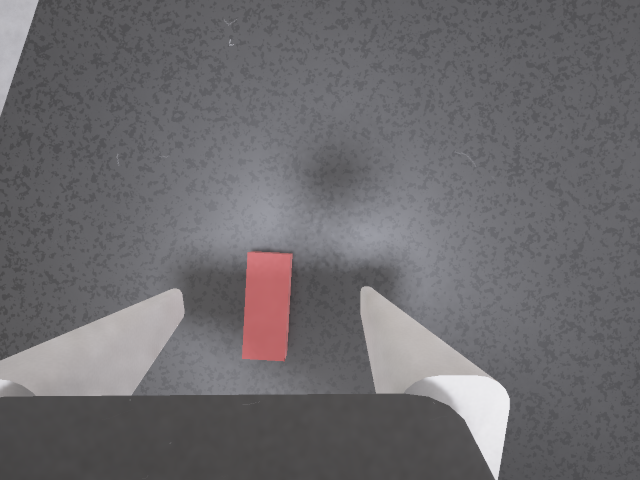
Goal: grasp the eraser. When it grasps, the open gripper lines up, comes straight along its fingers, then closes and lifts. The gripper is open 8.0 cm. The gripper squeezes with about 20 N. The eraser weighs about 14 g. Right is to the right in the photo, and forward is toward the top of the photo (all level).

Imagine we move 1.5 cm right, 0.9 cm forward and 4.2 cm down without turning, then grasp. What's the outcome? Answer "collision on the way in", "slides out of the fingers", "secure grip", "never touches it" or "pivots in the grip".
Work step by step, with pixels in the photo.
Open fingertips: (240, 272) and (379, 270)
Their height above the table: 0.4 cm
Way in: clear.
The fingers overlap it by 1.1 cm from their tips.
Width at the pads: 2.9 cm
Once gripped, the pads press on it head-on.
Weight: about 14 g
Center of mass: (268, 304)
The pads can hold that.
Answer: secure grip
